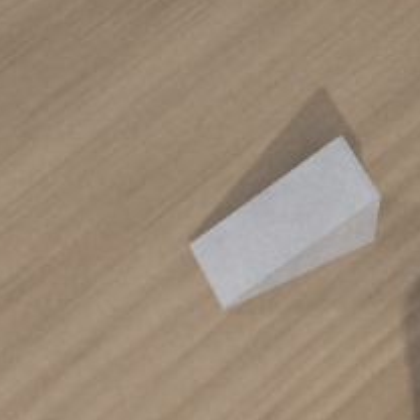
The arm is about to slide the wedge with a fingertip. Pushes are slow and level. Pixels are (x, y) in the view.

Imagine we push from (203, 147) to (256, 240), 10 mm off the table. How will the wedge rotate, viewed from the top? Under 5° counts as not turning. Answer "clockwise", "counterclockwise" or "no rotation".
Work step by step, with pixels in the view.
In the view, it goes mostly down.
The center of mass is at (303, 220).
The push's line passes left of the center of mass.
Pushing down, left of the center of mass, turns it counterclockwise.
Answer: counterclockwise
